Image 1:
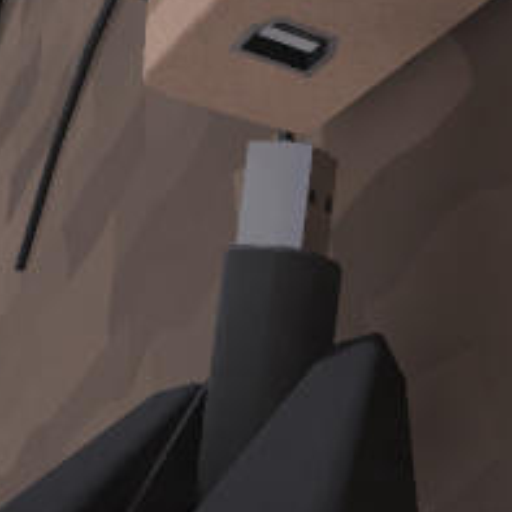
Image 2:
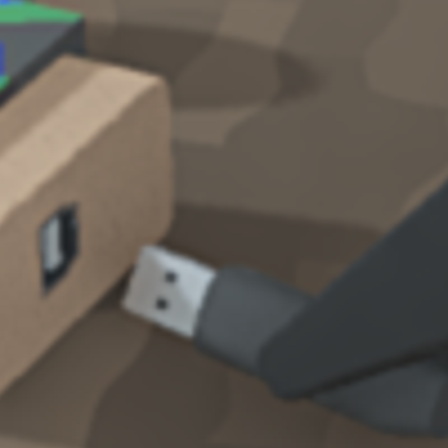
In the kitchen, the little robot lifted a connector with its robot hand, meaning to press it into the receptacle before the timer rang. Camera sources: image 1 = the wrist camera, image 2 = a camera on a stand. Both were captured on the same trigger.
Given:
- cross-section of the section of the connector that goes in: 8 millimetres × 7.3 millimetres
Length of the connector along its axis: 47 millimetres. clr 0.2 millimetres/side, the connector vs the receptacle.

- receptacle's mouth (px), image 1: (289, 45)
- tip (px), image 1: (297, 150)
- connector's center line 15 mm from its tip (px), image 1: (281, 282)
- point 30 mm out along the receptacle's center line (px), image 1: (282, 296)
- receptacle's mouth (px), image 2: (59, 245)
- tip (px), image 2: (148, 278)
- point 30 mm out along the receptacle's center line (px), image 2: (273, 301)
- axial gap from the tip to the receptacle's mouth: 13 mm
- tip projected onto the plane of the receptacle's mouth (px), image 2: (60, 254)
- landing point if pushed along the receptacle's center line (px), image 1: (299, 49)
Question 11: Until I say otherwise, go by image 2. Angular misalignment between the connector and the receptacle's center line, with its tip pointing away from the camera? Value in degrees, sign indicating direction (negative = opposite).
+9
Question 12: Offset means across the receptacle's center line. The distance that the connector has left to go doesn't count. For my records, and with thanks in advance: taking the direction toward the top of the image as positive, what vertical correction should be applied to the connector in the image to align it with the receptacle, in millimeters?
+1 mm
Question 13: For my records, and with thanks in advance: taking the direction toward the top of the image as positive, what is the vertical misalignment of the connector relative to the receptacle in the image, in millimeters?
-1 mm
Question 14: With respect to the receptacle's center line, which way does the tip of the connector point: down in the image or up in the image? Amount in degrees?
7° up
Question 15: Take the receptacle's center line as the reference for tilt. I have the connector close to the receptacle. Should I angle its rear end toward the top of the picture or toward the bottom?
Top
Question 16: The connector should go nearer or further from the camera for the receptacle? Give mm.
Nearer, 1 mm.
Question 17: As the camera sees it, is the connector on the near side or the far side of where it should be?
the far side
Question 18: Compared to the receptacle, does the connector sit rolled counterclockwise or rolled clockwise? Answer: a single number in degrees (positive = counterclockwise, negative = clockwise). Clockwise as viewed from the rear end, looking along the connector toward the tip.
-32
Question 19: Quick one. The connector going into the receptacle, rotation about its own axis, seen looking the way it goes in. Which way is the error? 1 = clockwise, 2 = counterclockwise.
1
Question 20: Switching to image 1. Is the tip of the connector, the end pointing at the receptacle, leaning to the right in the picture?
Yes
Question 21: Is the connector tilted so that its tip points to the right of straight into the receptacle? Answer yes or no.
yes
